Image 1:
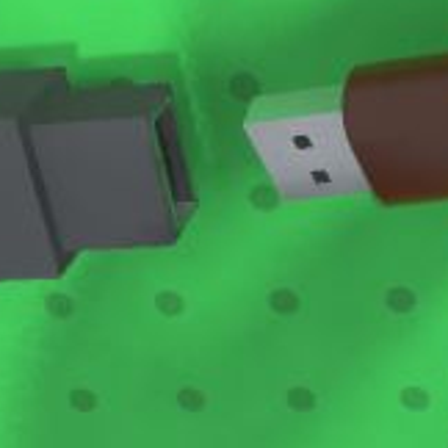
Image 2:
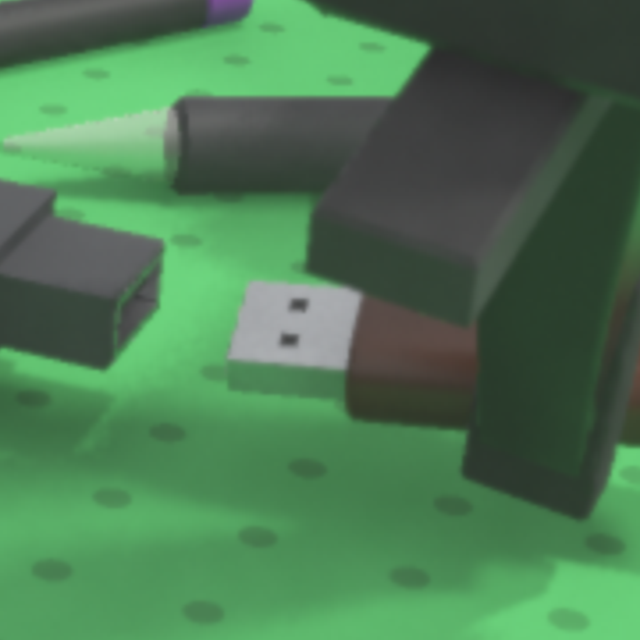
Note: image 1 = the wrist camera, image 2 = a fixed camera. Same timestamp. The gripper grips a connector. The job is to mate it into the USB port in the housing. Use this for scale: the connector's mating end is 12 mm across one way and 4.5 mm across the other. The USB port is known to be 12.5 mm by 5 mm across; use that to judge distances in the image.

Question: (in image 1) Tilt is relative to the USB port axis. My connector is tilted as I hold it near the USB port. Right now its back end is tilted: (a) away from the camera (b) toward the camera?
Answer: b
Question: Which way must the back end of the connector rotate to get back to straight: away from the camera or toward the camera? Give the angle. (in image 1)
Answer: Away from the camera, 7°
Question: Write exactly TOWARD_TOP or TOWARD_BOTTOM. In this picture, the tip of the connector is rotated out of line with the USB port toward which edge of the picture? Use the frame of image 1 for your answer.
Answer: TOWARD_BOTTOM
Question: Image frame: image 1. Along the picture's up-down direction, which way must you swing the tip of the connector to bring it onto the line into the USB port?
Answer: Upward
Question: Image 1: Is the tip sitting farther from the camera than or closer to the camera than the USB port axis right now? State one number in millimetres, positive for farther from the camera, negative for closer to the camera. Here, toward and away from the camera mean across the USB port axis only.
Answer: 1
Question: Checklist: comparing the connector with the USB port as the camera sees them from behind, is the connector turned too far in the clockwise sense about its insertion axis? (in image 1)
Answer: No
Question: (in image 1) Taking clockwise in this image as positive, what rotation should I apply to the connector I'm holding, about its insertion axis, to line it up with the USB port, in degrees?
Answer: +16°
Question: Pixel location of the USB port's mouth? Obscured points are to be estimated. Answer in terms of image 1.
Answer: (174, 163)
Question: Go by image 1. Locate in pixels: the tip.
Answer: (268, 150)
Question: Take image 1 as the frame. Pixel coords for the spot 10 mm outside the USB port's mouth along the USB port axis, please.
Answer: (262, 157)
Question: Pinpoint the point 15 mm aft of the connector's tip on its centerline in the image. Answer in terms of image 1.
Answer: (397, 133)
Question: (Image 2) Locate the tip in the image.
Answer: (237, 334)
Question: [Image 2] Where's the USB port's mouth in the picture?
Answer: (138, 305)
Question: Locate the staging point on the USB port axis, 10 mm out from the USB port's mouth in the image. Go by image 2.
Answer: (233, 325)
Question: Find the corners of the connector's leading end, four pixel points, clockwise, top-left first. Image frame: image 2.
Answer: (248, 279), (249, 312), (227, 392), (224, 358)
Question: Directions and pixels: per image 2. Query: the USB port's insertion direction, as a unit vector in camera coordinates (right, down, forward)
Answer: [-0.92, -0.23, 0.33]
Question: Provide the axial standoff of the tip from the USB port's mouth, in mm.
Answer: 10
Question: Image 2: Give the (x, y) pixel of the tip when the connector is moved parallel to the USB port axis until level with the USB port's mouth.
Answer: (138, 313)
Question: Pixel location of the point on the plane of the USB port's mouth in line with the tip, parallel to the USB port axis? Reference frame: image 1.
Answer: (176, 155)
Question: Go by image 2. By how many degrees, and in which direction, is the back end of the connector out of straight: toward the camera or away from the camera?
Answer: 3°, away from the camera
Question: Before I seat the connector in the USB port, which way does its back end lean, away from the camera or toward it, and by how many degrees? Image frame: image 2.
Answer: Away from the camera, by 3 degrees.
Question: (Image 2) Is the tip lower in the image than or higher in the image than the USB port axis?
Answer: lower
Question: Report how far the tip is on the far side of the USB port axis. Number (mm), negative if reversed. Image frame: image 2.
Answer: 1
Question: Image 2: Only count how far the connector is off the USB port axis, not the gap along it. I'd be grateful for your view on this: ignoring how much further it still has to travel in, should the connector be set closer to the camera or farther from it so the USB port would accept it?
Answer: closer
